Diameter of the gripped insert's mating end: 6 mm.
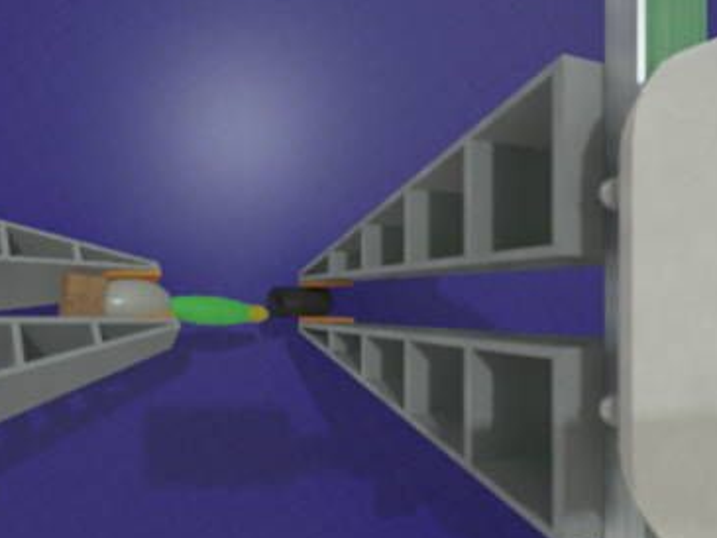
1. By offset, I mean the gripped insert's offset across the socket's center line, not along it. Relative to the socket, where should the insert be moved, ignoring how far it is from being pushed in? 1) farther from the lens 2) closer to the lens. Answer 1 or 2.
1

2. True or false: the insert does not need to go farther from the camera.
False

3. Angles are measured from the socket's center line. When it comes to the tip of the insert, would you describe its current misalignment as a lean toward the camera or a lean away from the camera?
Toward

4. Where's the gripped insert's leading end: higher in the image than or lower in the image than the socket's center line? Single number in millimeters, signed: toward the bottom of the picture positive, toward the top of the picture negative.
4.3

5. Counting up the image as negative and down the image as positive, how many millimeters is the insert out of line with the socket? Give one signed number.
+4.3 mm
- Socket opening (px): [275, 302]
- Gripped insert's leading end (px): [266, 314]
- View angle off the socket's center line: 53°
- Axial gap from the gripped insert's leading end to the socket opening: 6.9 mm
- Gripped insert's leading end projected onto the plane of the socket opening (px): [281, 314]
